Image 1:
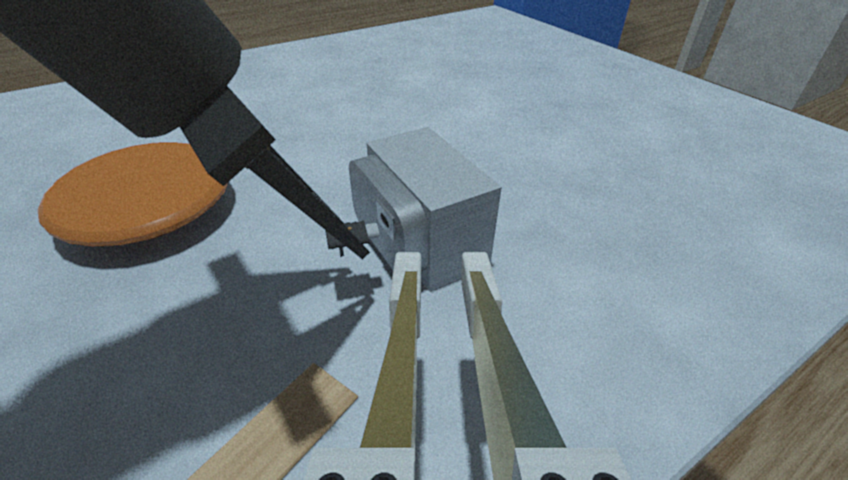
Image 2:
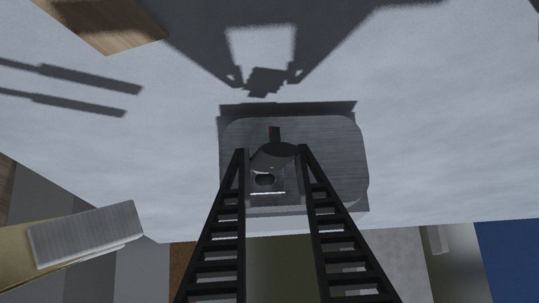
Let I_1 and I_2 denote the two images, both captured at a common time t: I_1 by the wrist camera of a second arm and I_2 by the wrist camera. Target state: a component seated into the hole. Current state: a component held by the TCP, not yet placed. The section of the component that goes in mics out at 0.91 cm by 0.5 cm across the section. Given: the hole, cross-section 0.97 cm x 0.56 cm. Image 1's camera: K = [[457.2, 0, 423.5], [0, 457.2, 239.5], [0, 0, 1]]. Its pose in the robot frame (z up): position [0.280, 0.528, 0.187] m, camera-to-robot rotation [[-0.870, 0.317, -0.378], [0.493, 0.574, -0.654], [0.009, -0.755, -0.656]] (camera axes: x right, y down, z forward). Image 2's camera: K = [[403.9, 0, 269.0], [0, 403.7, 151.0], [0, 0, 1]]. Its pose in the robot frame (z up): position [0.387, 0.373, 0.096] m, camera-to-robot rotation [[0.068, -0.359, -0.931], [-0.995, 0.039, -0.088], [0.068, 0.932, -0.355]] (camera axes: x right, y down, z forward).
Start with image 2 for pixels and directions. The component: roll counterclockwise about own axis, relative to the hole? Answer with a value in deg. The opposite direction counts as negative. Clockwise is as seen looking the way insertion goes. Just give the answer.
0
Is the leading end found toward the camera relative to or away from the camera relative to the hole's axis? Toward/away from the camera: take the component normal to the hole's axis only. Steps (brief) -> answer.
Image 2: leading end at [261, 168], hole at [264, 178]
Image 1: leading end at [377, 230], hole at [384, 220]
Let g be the gap along the axis, d the offset away from image 2's camera, and s the offset to the right in image 2
s ≈ -2.4 mm
In image 2 it looks 4.4 mm out along the axis: 0.3 g + 0.95 d + 0.02 s = 4.4
In image 1 it looks 4.9 mm out along the axis: 0.95 g + 0.25 d + 0.19 s = 4.9
Solving: g = 4.8 mm, d = 3.2 mm
So: away
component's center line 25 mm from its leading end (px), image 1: [328, 237]
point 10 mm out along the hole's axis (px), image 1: [366, 226]
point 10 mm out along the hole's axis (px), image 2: [266, 172]
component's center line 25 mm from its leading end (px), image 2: [279, 150]
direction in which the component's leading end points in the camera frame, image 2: [-0.32, 0.34, 0.89]
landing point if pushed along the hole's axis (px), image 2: [260, 171]
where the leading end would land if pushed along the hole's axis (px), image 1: [386, 227]
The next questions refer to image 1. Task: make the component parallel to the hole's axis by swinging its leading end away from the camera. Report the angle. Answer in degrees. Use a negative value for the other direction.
10
